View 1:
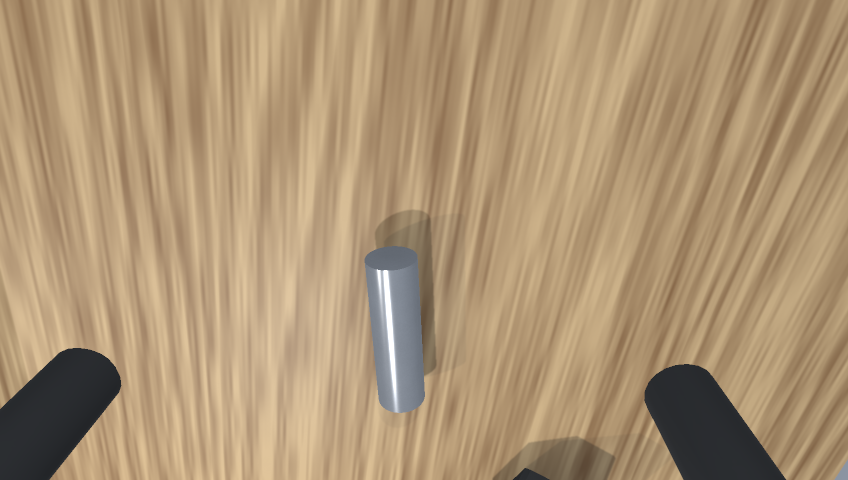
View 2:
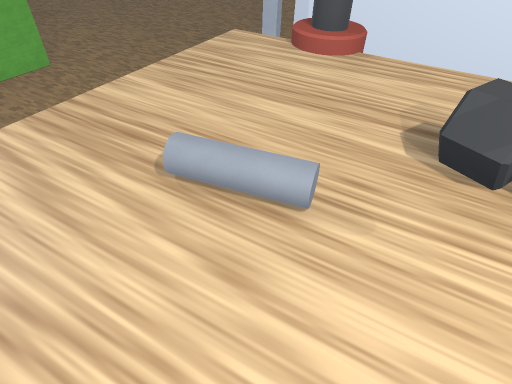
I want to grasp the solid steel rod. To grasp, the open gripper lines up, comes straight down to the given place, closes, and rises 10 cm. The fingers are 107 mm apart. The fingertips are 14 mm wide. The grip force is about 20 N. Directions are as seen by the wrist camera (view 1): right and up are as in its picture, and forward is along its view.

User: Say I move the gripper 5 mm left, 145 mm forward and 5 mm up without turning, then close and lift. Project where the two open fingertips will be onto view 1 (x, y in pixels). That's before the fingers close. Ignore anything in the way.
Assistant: (284, 286) and (505, 292)

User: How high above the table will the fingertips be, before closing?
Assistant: 20 mm

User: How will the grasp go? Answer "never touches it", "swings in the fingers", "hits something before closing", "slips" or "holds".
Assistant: slips
